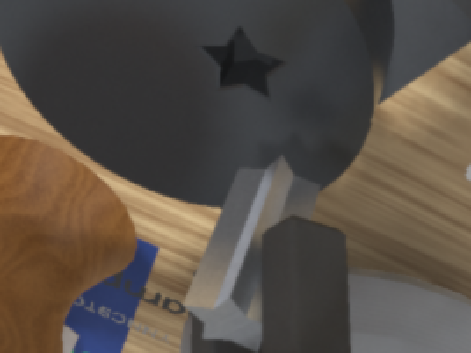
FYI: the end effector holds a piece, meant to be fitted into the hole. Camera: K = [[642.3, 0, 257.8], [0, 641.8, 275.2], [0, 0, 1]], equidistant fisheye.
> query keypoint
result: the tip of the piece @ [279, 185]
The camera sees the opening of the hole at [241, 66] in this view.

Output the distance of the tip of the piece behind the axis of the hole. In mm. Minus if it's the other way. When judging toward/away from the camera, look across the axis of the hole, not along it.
+11.1

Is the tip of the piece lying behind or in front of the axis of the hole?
behind

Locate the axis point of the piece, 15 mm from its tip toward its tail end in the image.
[253, 257]

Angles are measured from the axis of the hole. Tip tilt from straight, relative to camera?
5° away from the camera.

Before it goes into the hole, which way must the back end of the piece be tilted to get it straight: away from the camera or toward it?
The back end must be tilted 5° away from the camera.

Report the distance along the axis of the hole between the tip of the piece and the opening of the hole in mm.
9.5 mm

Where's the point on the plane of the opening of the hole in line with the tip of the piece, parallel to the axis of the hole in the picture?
[295, 145]

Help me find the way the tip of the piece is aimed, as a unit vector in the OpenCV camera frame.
[0.26, -0.78, 0.57]

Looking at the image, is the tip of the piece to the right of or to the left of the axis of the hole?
right
